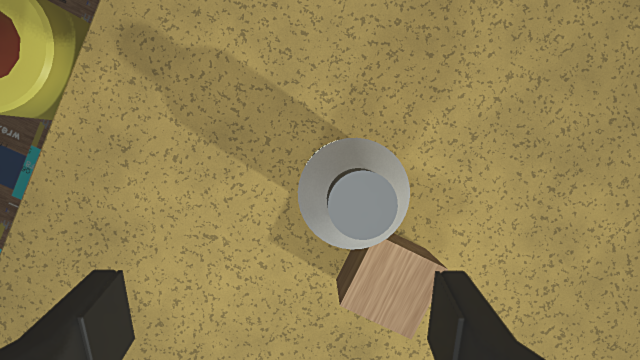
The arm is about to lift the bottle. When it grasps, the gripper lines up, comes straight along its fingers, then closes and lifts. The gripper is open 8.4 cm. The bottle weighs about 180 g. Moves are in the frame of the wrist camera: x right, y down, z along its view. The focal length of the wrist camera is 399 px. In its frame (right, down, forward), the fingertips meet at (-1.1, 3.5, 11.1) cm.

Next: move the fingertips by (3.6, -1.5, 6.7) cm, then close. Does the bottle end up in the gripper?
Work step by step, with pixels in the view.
Open fingertips: (282, 224) and (469, 225)
Their height above the table: 11.1 cm
Way in: clear.
The fingers overlap it by 1.8 cm from their tips.
Width at the pads: 2.8 cm
Once gripped, the pads press on it about 10° from head-on.
Weight: about 180 g
Center of mass: (348, 186)
The pads can hold that.
Answer: Yes.

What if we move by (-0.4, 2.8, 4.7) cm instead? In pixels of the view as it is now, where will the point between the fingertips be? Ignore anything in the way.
(281, 339)

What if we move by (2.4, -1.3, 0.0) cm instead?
(365, 259)

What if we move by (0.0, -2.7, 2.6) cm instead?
(288, 204)
